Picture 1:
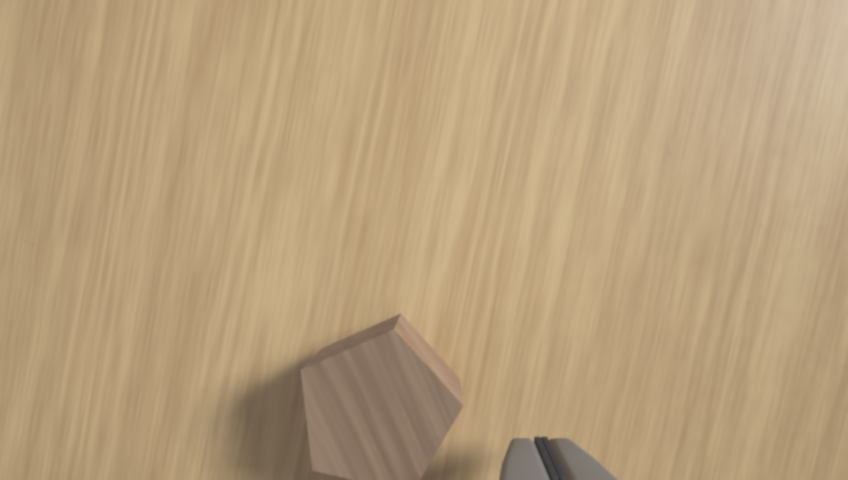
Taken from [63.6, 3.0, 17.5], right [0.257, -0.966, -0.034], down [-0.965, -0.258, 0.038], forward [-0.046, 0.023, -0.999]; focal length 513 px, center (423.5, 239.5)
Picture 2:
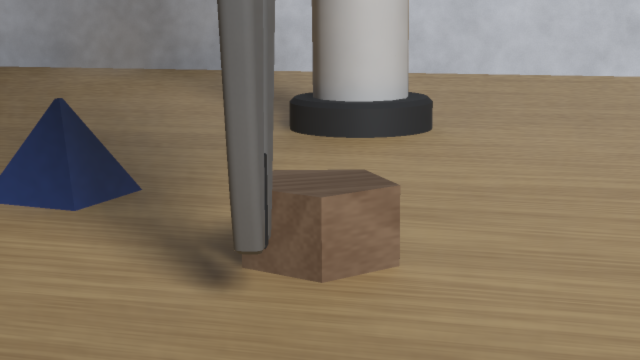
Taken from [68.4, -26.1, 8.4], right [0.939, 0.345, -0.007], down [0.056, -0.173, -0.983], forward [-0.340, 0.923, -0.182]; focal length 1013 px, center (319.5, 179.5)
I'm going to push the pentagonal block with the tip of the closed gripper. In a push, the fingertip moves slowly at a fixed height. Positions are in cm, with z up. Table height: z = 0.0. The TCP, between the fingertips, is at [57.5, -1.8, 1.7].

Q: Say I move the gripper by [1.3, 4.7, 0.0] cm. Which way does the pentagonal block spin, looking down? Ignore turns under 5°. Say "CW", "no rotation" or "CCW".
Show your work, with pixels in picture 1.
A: The push goes from [540, 448] to [405, 369].
In picture 1, it goes mostly left.
The center of mass is at [381, 398]. Projected to the push's height, it's at [379, 403].
The push's line passes above the center of mass.
Pushing left, above the center of mass, turns it counterclockwise.
Answer: CCW
